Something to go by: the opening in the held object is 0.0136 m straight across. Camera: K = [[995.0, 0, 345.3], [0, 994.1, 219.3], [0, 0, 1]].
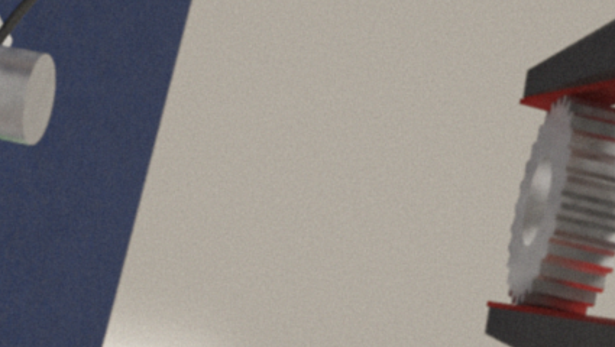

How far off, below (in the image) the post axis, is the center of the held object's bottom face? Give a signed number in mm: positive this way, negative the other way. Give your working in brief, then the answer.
Leading end at [536, 200], post at [39, 99]
Gap along the axis ≈ 73.1 mm
Pushed straight on, it lands at [41, 101]
Its miss has a component of 1.3 px toward the bottom of the picture
Scale that way ≈ 6.96 px/mm
Offset = 1.3 / 6.96 = 0.2 mm
Answer: 0.2
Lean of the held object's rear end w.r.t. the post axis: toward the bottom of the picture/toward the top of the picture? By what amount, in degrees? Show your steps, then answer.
Leading end at [536, 200]
10 mm back along its center line: [603, 215]
If it were straight, that would be at [603, 213]
The difference has a component of 1.7 px toward the bottom of the picture
At about 6.86 px/mm, that's 1.7 / 6.86 = 0.2 mm
Its rear end leans asin(0.2 / 10) = 1° that way, so its leading end points toward the top of the picture
Answer: Down, 1 degree
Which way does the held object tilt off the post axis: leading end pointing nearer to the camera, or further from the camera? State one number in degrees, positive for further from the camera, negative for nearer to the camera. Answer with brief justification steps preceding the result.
Leading end at [536, 200]
10 mm back along its center line: [603, 215]
If it were straight, that would be at [603, 213]
The difference has a component of 0.1 px further from the camera
At about 1.85 px/mm, that's 0.1 / 1.85 = 0.1 mm
Its rear end leans asin(0.1 / 10) = 1° that way, so its leading end points nearer to the camera
Answer: -1
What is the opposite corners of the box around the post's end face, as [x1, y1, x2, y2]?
[22, 54, 55, 144]
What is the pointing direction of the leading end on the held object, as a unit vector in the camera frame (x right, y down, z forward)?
[-0.98, -0.22, -0.03]
